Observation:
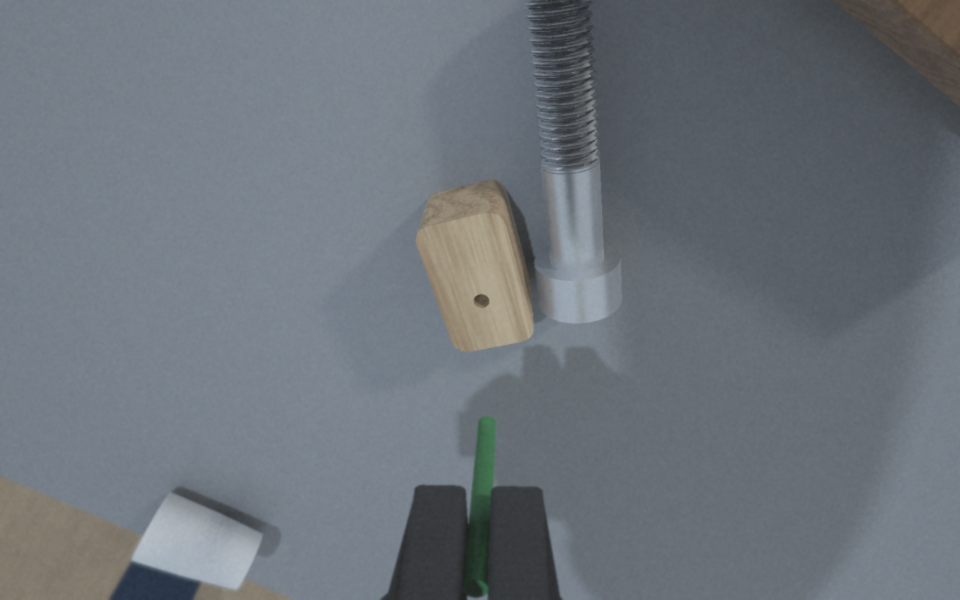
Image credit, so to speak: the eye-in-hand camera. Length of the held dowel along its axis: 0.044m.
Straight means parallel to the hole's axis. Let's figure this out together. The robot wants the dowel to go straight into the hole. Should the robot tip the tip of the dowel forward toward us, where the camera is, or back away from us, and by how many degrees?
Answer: Forward toward us, 6 degrees.
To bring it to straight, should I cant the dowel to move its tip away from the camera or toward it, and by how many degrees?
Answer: Tip toward the camera, 6°
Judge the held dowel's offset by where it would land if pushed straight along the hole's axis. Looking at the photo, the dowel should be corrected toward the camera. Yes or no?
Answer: Yes
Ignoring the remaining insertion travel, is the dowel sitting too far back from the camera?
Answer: Yes.
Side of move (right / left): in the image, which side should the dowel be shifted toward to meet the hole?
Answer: Left
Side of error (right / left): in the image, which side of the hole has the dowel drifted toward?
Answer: Right
